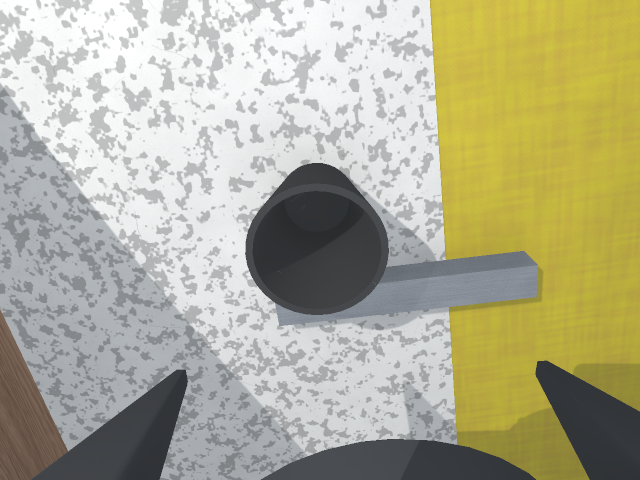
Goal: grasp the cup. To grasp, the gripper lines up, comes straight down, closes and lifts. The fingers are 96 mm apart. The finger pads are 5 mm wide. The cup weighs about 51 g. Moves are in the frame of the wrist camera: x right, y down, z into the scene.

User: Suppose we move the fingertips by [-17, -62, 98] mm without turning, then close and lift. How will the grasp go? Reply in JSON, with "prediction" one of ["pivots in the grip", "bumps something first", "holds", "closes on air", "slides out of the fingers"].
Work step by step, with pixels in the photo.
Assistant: Open fingertips: [209, 189] and [409, 184]
Their height above the table: 67 mm
Way in: clear.
The fingers overlap it by 16 mm from their tips.
They meet a corner or a slope.
That's too steep for friction to hold.
Answer: {"prediction": "slides out of the fingers"}
